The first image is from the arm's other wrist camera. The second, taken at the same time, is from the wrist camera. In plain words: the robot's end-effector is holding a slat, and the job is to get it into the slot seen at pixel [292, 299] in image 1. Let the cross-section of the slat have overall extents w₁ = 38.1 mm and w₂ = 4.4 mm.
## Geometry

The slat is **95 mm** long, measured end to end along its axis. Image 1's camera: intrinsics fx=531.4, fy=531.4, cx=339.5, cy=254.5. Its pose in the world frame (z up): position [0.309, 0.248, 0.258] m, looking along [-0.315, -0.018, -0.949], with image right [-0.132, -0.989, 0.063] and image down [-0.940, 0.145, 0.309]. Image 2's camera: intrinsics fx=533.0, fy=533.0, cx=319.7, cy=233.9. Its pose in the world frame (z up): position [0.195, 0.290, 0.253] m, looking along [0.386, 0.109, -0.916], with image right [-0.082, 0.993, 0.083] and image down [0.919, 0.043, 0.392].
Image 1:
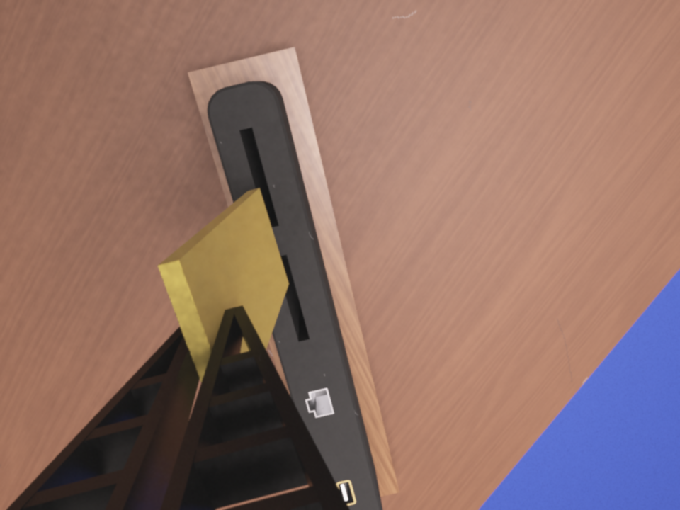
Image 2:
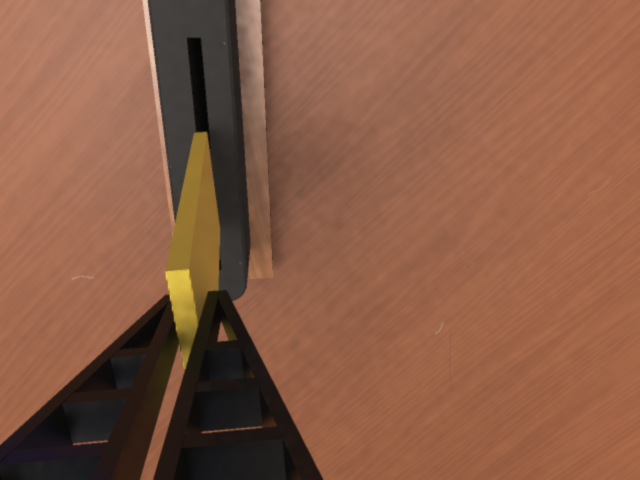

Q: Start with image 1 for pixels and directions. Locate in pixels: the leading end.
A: (268, 238)
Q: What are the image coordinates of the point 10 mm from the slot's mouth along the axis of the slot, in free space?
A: (292, 309)
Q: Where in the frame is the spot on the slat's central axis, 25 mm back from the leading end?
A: (257, 256)
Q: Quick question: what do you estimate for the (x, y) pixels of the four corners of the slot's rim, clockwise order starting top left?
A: (274, 257), (286, 254), (309, 339), (298, 341)
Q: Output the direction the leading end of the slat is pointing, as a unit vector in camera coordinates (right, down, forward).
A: [0.02, -0.27, 0.96]
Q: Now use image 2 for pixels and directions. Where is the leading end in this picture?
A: (207, 183)
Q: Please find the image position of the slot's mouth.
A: (199, 95)
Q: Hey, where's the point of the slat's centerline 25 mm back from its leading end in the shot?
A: (205, 211)
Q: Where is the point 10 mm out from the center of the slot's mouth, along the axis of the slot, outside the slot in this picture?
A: (195, 99)
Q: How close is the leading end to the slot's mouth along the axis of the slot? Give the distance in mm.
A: 9.4 mm
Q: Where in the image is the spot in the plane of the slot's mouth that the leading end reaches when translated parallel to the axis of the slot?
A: (210, 176)
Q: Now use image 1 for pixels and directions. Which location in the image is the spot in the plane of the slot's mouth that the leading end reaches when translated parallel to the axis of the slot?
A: (270, 231)
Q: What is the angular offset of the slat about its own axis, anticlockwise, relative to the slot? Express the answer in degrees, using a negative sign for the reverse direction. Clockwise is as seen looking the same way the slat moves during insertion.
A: 2.1
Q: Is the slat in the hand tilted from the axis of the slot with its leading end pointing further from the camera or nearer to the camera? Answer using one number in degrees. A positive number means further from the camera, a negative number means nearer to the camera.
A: 1.8
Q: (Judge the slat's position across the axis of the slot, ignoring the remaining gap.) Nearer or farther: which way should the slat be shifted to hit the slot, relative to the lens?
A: Farther
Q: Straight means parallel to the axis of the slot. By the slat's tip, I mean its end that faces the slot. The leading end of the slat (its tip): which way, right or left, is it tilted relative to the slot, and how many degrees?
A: Right, 4.9°
